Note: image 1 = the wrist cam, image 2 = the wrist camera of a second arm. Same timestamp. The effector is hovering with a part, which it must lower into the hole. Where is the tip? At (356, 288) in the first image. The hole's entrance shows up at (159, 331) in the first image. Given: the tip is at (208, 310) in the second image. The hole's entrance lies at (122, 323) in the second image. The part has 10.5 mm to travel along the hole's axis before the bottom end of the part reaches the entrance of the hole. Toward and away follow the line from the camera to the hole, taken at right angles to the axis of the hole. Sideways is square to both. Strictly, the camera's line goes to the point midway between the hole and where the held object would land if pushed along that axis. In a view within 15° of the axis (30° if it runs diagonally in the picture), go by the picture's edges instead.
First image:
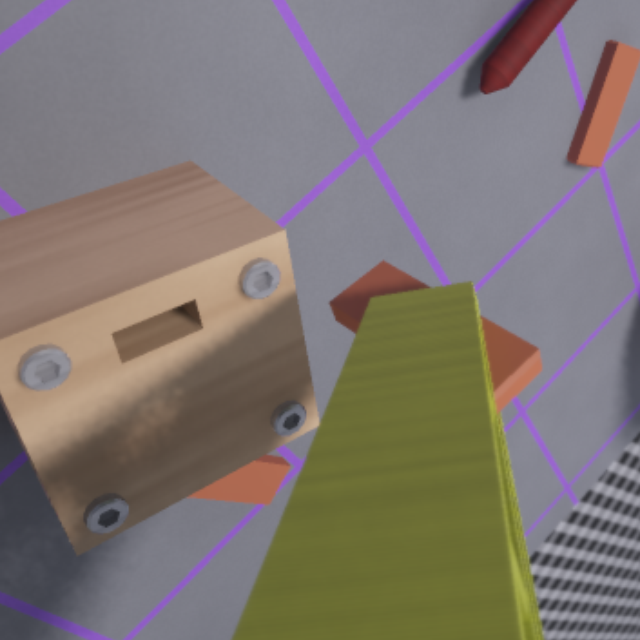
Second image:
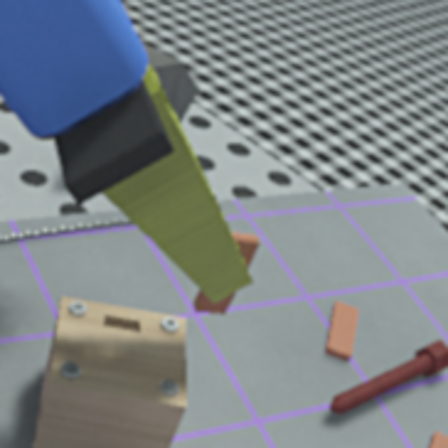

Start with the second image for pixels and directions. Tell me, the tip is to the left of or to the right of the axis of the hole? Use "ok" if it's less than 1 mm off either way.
right

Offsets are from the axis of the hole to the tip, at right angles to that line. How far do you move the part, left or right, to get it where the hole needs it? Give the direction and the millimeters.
24.2 mm left

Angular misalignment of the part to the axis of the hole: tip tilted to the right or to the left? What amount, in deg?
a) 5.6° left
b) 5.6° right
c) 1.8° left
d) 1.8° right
a

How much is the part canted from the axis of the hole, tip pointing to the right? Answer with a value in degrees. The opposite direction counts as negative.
-5.6

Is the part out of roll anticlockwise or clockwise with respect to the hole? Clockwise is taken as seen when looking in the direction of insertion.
anticlockwise

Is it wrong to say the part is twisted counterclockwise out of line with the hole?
No

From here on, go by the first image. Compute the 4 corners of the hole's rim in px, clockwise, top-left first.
(111, 333), (195, 299), (203, 328), (121, 363)

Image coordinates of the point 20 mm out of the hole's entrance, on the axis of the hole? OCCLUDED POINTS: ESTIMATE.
(225, 407)

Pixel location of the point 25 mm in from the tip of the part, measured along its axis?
(487, 368)

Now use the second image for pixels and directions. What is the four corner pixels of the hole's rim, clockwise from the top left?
(104, 314), (140, 321), (140, 332), (103, 325)

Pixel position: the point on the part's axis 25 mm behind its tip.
(237, 248)

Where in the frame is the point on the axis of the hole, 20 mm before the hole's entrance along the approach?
(135, 274)

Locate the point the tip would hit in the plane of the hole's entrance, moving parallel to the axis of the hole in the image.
(199, 335)

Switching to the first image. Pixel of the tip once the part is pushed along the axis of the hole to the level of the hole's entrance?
(317, 259)
